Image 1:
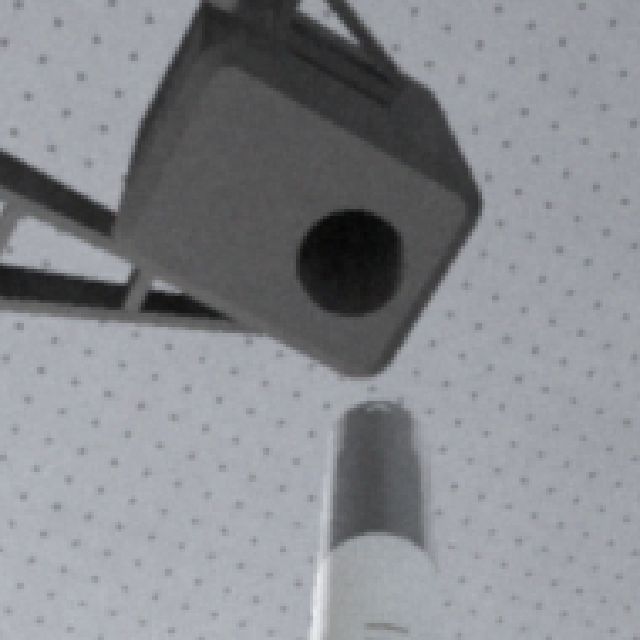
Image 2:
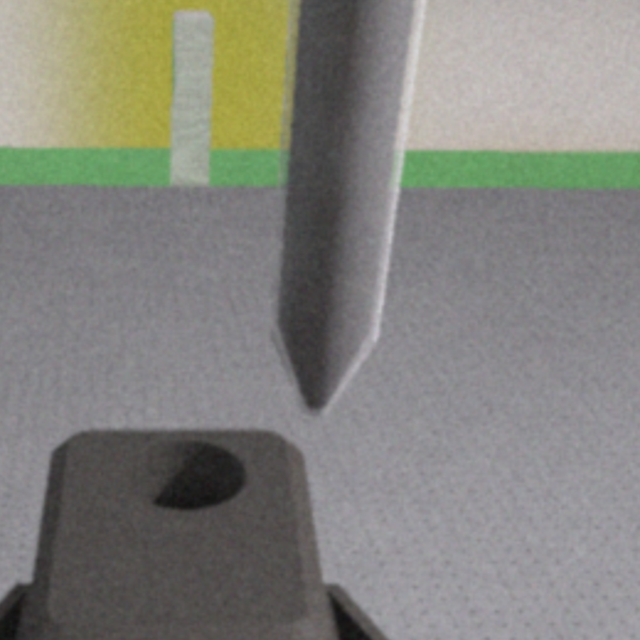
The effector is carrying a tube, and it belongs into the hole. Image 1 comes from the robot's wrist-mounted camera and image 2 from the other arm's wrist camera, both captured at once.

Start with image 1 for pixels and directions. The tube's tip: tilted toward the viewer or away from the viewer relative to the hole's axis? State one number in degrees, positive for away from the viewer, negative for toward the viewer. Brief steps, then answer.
Tip at (378, 415)
50 mm back along its center line: (377, 603)
If it were straight, that would be at (416, 623)
The difference has a component of 25.4 px toward the viewer
At about 8.97 px/mm, that's 25.4 / 8.97 = 2.8 mm
Its tail end leans asin(2.8 / 50) = 3° that way, so its tip points away from the viewer
=> +3
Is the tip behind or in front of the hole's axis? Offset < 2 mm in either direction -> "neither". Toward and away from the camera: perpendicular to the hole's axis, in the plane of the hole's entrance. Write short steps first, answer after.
Image 1: tip at (378, 415), hole at (352, 263)
Image 2: tip at (314, 409), hole at (186, 474)
Let g be the gap along the axis, d the offset away from image 1's camera, and s the offset to the right in image 1
s ≈ -0.2 mm
In image 1 it looks 18.6 mm out along the axis: 0.31 g + 0.95 d = 18.6
In image 2 it looks 7.6 mm out along the axis: 0.82 g + 0.37 d + 0.43 s = 7.6
Solving: g = 0.6 mm, d = 19.4 mm
=> behind
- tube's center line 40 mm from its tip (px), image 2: (351, 54)
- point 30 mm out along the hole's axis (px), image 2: (187, 203)
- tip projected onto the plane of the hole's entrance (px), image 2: (314, 413)
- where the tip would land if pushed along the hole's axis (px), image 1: (378, 413)
